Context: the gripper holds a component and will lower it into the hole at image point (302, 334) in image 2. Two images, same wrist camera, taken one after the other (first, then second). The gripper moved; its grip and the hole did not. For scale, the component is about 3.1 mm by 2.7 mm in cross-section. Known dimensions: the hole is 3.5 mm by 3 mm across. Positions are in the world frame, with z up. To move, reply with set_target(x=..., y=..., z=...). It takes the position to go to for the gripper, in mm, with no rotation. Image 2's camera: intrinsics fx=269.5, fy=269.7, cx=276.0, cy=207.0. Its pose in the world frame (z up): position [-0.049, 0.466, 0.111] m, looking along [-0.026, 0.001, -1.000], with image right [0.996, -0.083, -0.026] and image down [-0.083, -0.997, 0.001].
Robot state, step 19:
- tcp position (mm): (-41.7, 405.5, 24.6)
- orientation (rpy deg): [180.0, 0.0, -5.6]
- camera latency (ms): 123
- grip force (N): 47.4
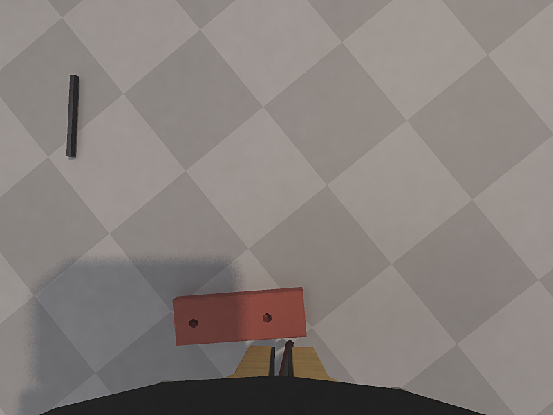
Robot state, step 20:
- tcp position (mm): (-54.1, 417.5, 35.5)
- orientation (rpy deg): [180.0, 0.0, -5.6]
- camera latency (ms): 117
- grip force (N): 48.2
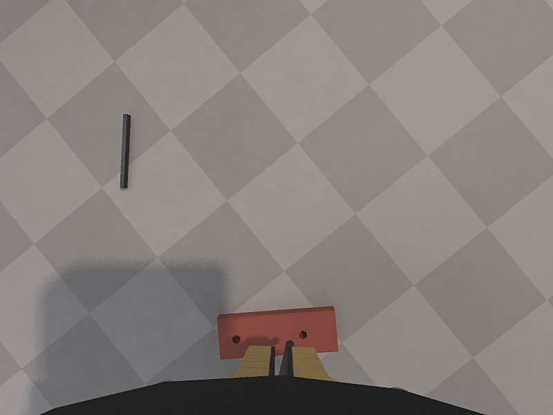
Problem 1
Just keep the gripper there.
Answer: set_target(x=-54.1, y=417.5, z=35.5)
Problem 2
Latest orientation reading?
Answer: [180.0, 0.0, -5.6]
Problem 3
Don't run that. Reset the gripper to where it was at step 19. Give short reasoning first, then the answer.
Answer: Now at (-54.1, 417.5, 35.5)
Move by (12.4, -12.0, -10.9)
x: -54.1 + 12.4 = -41.7
y: 417.5 - 12.0 = 405.5
z: 35.5 - 10.9 = 24.6
Answer: set_target(x=-41.7, y=405.5, z=24.6)
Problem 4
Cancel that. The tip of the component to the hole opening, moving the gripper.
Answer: set_target(x=-49.1, y=415.0, z=24.4)
